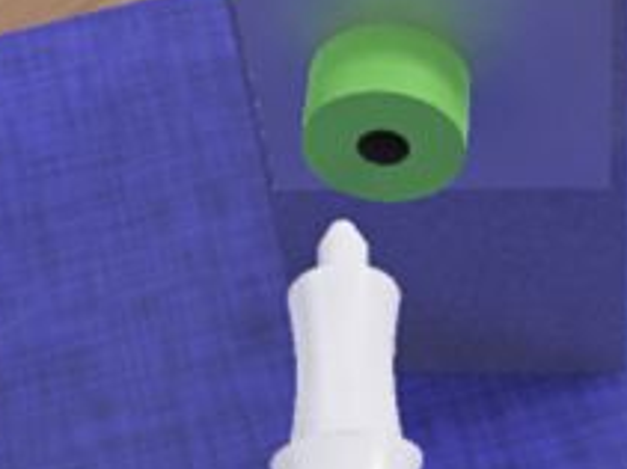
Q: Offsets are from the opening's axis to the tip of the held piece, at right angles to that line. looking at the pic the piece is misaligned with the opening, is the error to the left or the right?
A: to the left

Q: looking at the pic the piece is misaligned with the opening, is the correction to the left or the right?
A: to the right

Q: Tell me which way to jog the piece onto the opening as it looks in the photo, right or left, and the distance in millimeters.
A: Right, 3 millimeters

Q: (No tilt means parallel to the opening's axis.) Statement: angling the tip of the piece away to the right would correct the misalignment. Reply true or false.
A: true

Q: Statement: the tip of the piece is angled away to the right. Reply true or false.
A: false

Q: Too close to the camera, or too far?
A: Too close.
